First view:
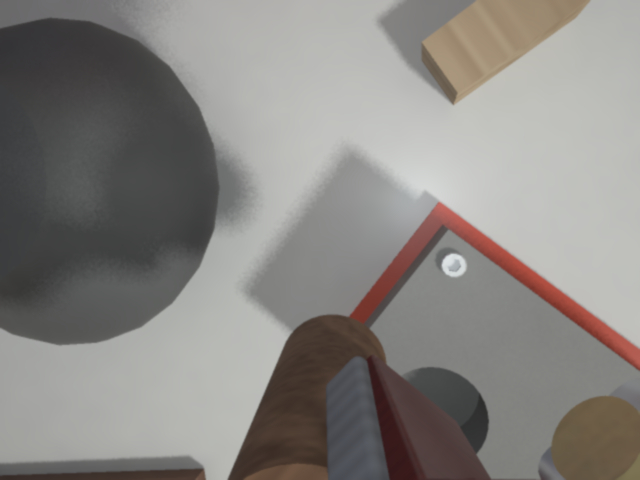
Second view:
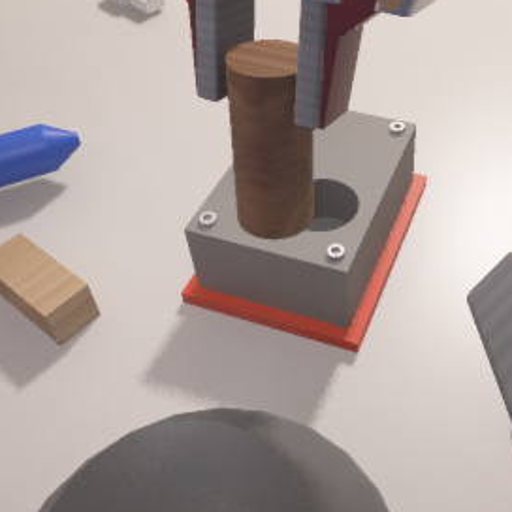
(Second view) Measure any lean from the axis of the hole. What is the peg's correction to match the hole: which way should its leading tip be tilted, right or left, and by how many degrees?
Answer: Right, 4 degrees
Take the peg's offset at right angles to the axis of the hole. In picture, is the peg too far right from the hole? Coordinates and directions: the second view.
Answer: No
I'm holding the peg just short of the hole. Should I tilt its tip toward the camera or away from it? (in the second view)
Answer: Away from the camera.
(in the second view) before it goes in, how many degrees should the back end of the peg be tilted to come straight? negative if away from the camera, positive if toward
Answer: +7°
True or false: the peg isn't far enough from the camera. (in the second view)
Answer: True
